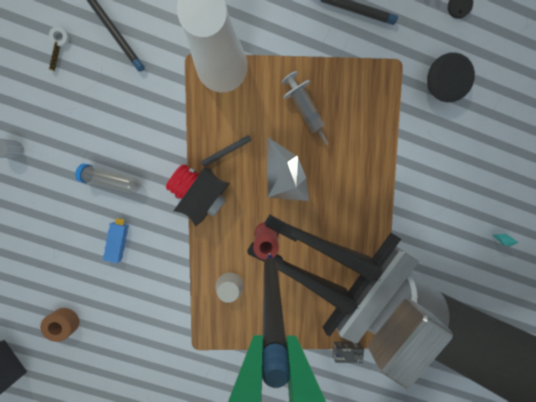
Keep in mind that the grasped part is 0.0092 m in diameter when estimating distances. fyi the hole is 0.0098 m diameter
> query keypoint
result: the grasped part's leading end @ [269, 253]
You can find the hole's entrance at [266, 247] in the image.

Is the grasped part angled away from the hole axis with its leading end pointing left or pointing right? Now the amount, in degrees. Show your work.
Leading end at [269, 253]
50 mm back along its center line: [271, 288]
If it were straight, that would be at [270, 286]
The difference has a component of 1.2 px right
At about 1.8 px/mm, that's 1.2 / 1.8 = 0.7 mm
Its back end leans asin(0.7 / 50) = 1° that way, so its leading end points left
=> 1 degree left
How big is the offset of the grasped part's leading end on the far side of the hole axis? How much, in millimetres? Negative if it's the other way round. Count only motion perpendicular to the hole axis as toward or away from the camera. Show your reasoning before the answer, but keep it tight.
Leading end at [269, 253], hole at [266, 247]
Gap along the axis ≈ 0.2 mm
Pushed straight in, it lands at [269, 253]
Its miss has a component of 5.7 px away from the camera
Scale that way ≈ 1.25 px/mm
Offset = 5.7 / 1.25 = 4.6 mm
=> 4.6
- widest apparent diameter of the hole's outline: 13 px
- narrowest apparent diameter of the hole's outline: 12 px
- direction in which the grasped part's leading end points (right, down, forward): [-0.01, -0.16, 0.99]
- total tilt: 1 degree
